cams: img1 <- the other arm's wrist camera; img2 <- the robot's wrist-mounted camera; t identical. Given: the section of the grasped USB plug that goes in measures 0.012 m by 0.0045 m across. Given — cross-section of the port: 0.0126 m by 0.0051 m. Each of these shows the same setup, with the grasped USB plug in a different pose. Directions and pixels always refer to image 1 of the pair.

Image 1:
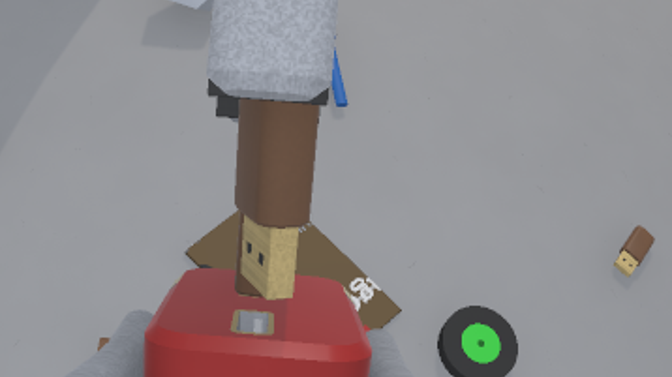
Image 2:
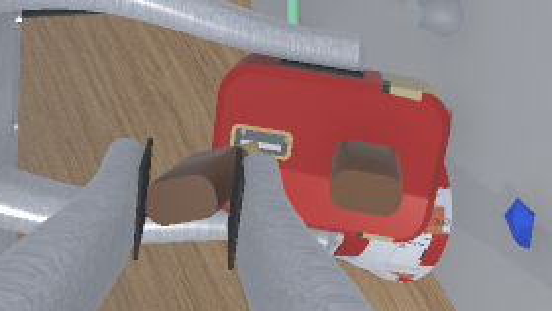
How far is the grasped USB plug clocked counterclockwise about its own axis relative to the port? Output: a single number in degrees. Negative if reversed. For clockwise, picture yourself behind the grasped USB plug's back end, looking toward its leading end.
+23.1

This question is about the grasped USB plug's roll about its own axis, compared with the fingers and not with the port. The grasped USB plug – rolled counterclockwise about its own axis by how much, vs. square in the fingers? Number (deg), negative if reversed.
+22.8

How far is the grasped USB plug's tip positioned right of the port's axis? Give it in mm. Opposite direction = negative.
+1.6

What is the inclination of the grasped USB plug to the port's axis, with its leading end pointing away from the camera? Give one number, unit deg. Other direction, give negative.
+8.9

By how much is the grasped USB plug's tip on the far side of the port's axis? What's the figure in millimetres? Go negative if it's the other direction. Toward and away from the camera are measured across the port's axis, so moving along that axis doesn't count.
-4.6

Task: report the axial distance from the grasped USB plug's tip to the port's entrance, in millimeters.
7.6 mm

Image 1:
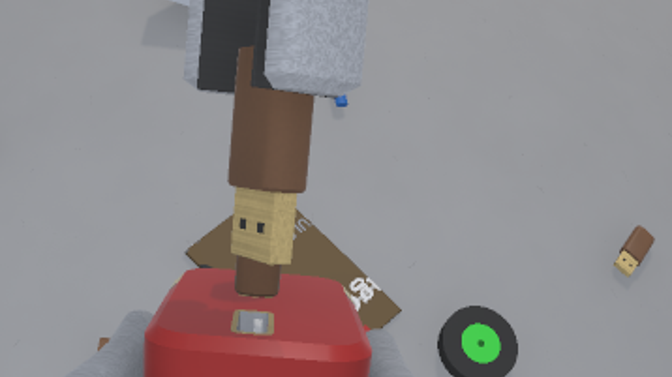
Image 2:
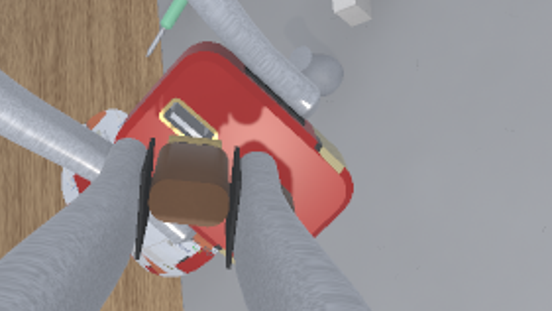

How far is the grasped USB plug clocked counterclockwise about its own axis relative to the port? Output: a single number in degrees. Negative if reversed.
+35.8

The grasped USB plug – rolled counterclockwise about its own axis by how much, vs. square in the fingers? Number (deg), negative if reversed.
0.0

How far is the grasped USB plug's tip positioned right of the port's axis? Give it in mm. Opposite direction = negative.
+0.3

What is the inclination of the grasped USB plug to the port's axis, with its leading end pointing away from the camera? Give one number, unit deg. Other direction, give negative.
-2.0

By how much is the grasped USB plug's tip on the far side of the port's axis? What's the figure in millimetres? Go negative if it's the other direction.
+3.0

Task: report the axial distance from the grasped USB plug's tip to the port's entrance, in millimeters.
10.4 mm

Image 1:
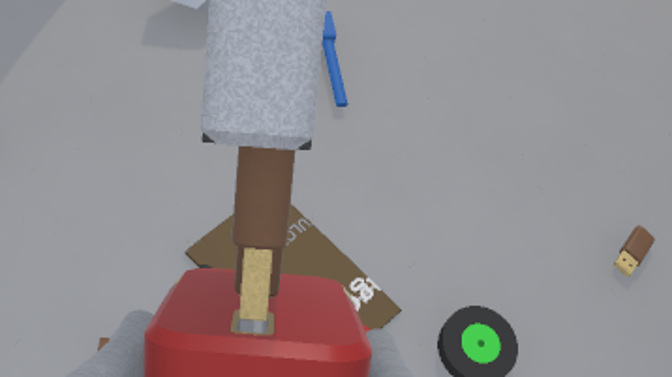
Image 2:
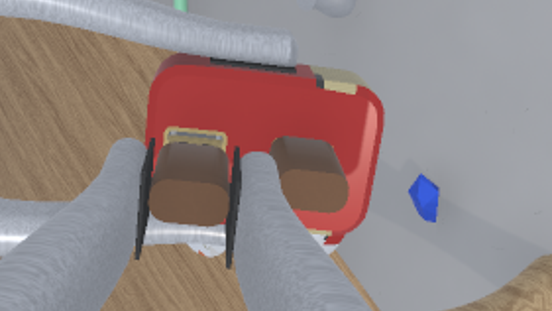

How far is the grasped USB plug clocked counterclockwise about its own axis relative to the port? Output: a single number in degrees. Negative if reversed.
0.0

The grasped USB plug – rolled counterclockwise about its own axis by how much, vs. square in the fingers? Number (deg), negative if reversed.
0.0

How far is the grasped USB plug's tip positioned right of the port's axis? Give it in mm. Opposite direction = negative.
0.0

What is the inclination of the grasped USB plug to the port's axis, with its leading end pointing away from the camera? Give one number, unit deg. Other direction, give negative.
0.0

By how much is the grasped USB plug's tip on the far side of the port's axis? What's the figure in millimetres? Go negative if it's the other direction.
0.0

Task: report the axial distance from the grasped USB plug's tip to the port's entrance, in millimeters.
1.9 mm

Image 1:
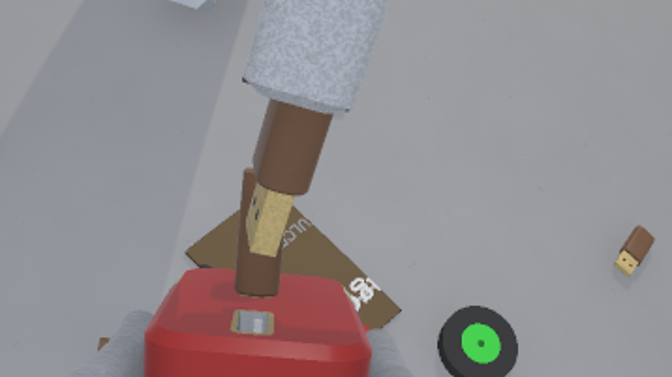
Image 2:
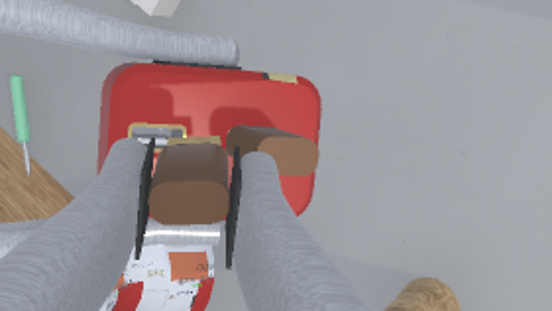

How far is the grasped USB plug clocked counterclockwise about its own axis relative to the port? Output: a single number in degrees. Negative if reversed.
+8.9

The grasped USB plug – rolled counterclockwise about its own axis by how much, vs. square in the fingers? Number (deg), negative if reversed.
+8.9

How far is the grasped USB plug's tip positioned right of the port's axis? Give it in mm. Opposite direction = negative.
0.0

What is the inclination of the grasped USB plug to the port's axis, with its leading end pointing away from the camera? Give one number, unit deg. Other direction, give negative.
+15.7

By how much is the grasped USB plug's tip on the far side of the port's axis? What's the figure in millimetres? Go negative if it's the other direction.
+6.0

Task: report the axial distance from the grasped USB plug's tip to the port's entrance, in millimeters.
13.3 mm
